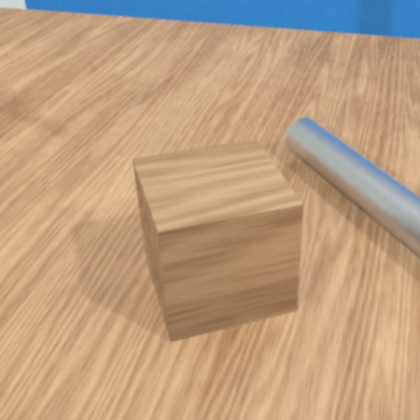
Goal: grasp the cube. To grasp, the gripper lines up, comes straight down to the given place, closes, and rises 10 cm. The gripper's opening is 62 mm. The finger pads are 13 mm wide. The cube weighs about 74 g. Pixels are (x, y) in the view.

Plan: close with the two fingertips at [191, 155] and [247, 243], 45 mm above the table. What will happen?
It's held firmly, and lifts cleanly.
